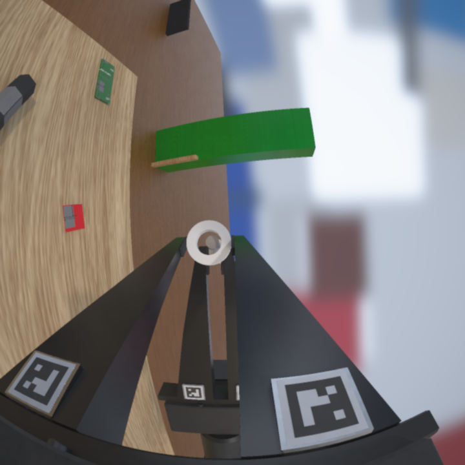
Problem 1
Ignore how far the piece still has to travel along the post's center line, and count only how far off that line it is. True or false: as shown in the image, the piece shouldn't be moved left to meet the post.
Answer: True
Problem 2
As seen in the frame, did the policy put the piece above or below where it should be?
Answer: Below
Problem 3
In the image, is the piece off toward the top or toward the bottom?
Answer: Bottom
